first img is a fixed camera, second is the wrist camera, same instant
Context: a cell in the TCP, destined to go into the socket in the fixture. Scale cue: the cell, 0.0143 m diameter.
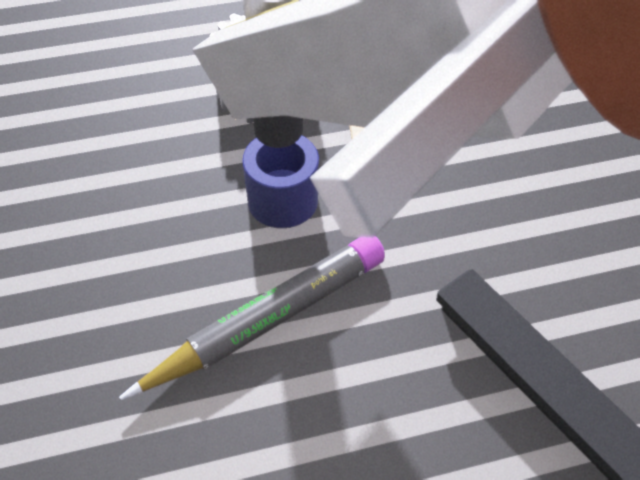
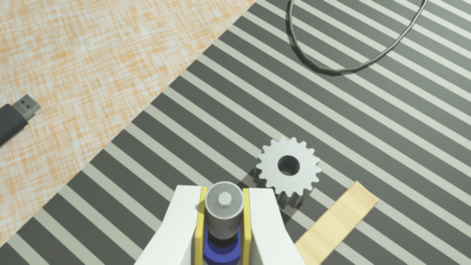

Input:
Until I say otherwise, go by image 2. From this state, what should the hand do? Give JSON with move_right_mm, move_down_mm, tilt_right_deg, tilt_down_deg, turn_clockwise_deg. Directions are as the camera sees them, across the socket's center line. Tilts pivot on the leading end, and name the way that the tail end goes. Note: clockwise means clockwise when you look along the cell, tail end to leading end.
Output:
{"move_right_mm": 0.0, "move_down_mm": 0.2, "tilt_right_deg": 0, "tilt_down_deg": 0, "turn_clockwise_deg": 0}

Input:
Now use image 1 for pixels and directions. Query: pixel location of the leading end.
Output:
(278, 130)

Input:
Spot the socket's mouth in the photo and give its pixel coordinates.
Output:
(280, 158)

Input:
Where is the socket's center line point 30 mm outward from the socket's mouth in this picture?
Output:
(276, 84)

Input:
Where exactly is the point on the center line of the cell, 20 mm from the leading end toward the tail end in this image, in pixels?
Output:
(276, 78)

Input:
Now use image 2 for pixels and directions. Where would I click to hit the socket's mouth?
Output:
(222, 238)

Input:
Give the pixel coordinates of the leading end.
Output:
(222, 232)

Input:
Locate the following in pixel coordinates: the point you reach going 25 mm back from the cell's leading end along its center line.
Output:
(223, 218)

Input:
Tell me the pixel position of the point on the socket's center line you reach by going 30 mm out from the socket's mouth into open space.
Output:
(223, 223)

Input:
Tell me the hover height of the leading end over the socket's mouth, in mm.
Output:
11.7

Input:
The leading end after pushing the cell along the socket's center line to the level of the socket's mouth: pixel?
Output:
(222, 238)

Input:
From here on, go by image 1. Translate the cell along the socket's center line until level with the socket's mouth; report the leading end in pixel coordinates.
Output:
(280, 157)
